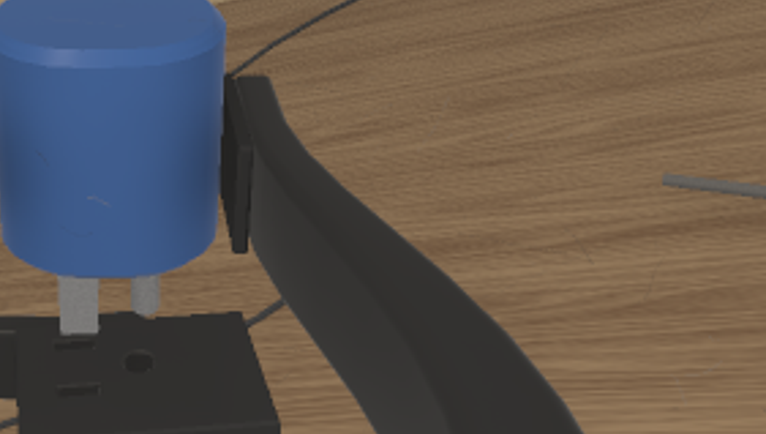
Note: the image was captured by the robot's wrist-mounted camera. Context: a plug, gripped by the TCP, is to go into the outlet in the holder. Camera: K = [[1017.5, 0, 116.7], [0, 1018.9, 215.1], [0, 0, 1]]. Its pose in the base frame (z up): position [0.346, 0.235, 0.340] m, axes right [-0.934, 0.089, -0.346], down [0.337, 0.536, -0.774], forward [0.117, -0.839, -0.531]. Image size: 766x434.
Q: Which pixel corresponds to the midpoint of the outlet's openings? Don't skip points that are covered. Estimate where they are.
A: (105, 363)
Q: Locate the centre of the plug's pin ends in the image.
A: (110, 309)
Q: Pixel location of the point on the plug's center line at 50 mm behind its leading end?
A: (105, 35)
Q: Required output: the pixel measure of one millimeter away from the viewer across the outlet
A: 3.6
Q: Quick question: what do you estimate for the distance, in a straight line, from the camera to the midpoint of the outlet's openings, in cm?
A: 18.1 cm
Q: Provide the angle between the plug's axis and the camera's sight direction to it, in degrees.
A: 53 degrees
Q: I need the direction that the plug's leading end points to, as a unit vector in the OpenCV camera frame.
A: [0.01, 0.85, 0.53]
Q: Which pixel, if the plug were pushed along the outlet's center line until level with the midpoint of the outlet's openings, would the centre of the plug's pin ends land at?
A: (112, 358)
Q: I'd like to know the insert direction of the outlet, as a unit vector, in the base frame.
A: [0.33, 0.04, -0.94]
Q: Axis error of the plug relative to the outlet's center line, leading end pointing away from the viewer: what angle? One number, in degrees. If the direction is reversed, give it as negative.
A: 1
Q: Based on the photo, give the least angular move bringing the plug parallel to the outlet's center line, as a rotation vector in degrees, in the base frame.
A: [1, 0, 0]
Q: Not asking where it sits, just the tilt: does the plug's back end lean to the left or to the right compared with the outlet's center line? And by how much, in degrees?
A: 0 degrees
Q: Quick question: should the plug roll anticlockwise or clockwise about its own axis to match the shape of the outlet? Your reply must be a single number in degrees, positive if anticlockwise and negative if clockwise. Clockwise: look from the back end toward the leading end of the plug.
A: 6
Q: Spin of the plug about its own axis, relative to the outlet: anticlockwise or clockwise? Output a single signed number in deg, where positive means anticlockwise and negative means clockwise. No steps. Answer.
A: -6
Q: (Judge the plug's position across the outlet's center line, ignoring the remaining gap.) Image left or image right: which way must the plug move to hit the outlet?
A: Image left
